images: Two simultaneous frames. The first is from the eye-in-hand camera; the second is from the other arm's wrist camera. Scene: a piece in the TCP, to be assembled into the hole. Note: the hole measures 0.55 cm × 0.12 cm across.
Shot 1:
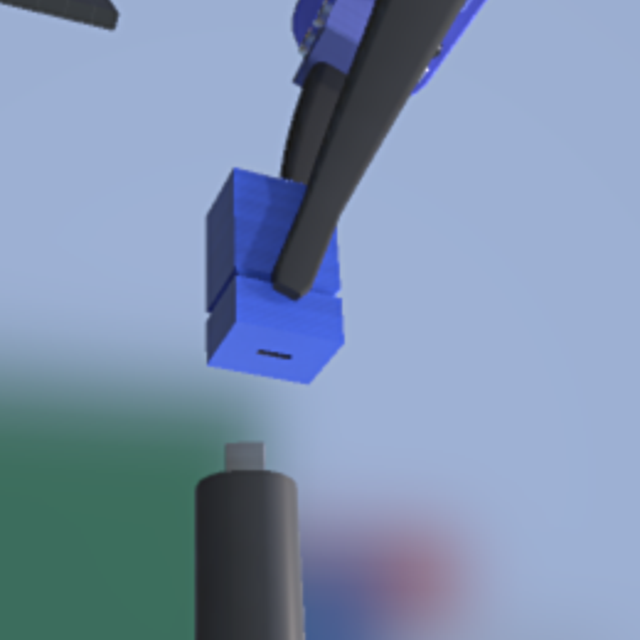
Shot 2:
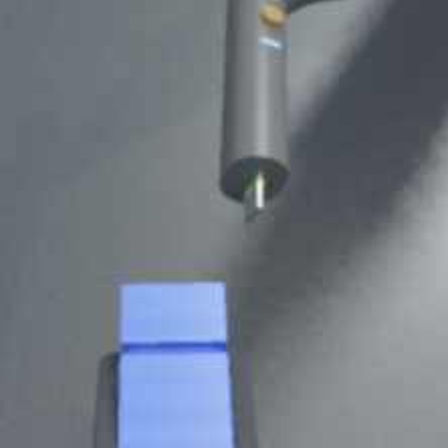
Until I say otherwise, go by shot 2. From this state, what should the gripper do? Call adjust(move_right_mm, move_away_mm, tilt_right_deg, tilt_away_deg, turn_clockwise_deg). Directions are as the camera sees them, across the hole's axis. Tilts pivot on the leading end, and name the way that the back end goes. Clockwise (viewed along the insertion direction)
adjust(-12.7, -11.4, -5, -2, 22)
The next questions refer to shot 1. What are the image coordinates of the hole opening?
(274, 354)
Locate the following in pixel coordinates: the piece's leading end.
(245, 444)
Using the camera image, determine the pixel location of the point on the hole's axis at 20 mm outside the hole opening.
(279, 472)
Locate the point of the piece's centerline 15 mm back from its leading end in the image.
(247, 545)
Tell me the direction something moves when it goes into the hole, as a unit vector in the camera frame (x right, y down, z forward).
[-0.03, -0.90, 0.43]
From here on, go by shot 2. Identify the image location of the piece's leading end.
(253, 215)
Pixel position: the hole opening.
(173, 317)
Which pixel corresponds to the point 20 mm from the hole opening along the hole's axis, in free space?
(171, 197)
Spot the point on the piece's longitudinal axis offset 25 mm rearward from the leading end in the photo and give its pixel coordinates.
(254, 103)
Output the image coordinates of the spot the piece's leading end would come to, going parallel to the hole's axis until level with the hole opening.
(265, 351)
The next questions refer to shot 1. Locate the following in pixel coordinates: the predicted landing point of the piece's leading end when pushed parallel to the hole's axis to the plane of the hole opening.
(241, 293)
